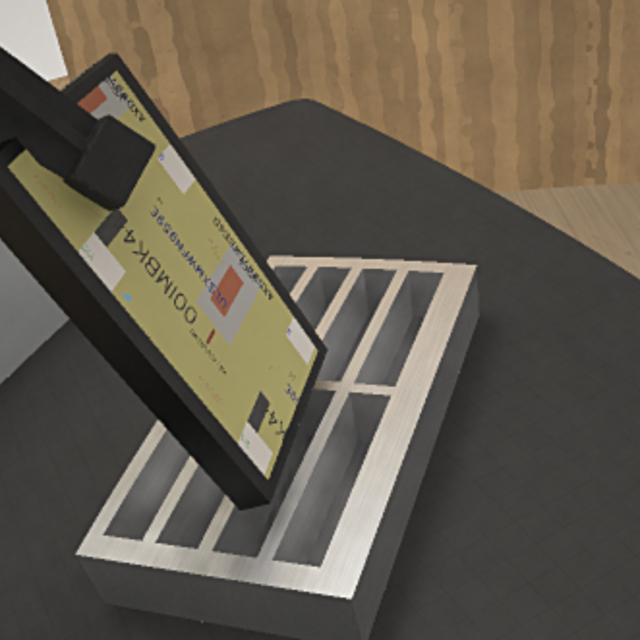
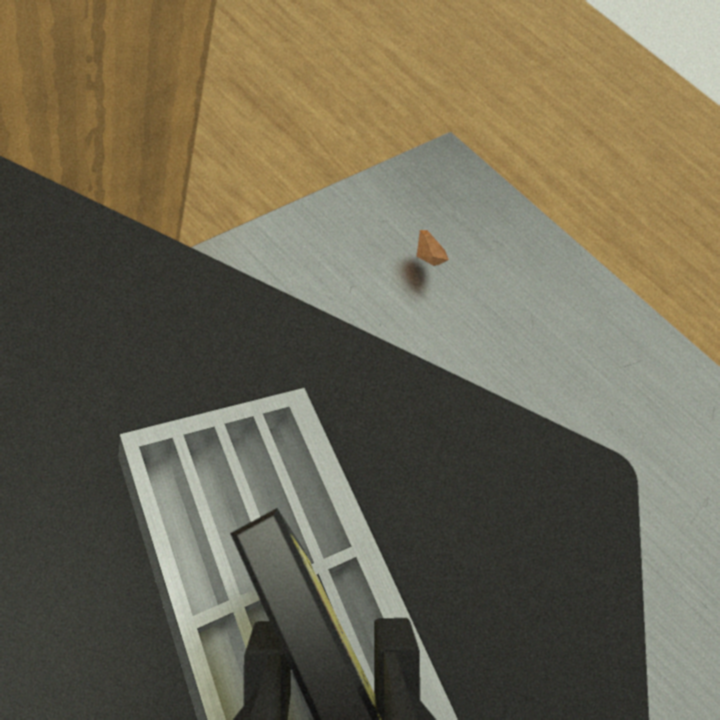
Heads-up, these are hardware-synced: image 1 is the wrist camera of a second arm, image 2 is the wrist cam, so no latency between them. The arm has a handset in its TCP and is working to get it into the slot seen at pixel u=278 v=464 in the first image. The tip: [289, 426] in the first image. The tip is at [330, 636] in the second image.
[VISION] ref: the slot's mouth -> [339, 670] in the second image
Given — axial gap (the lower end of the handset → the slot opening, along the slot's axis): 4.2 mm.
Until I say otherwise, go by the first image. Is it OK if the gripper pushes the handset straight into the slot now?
Not yet. Swing the handset's rear end 20° right and 9° to the near side, pivoting on its tip. Twist it 4° clockwise, as seen from its rear end. Shift the handset 5.9 mm left and 9.8 mm to the near side. Then push it straight in.
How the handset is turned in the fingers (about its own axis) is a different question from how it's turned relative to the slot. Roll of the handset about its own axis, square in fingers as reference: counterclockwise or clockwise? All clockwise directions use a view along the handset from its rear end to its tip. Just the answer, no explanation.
Counterclockwise
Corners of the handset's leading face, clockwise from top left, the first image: [305, 363], [325, 356], [270, 503], [248, 509]
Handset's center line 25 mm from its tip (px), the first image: [241, 365]
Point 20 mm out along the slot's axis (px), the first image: [263, 411]
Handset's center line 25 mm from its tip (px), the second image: [330, 642]
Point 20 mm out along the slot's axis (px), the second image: [358, 663]
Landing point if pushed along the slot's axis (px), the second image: [327, 638]
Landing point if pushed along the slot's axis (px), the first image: [291, 437]
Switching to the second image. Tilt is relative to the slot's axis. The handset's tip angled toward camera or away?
away
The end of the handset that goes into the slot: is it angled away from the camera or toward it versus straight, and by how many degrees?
Away from the camera, 21°
